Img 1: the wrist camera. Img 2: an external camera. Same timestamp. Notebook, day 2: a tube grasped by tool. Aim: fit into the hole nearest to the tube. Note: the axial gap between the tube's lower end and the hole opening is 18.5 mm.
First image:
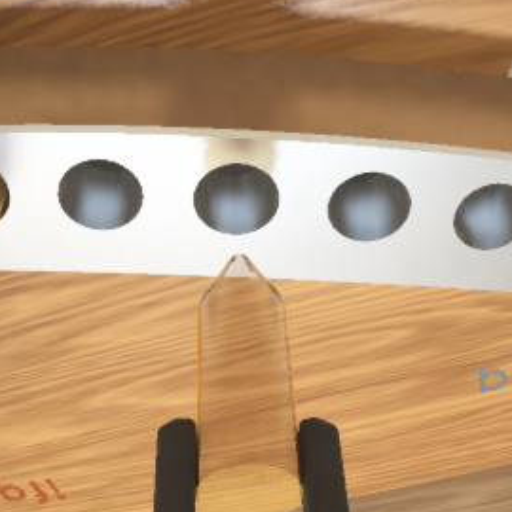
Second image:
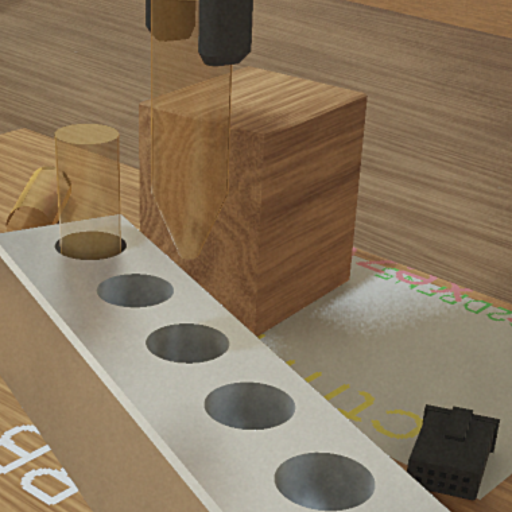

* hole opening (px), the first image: [236, 200]
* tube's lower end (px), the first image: [239, 261]
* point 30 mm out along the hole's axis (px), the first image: [241, 306]
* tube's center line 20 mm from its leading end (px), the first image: [243, 344]
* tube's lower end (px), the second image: [188, 255]
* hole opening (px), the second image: [187, 342]
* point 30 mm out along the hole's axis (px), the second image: [189, 197]
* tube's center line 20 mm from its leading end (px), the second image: [190, 152]
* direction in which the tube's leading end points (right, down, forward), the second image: [-0.03, 0.85, 0.53]
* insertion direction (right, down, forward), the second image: [-0.03, 0.85, 0.53]
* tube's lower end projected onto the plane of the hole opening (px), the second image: [187, 342]
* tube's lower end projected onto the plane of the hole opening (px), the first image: [236, 200]
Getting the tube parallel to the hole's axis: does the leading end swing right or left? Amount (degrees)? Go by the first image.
0.0 degrees
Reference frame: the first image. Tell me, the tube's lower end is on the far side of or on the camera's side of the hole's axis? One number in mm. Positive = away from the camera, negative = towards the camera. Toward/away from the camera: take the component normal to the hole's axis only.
0.0
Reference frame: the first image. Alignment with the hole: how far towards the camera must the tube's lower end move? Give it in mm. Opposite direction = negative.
0.0
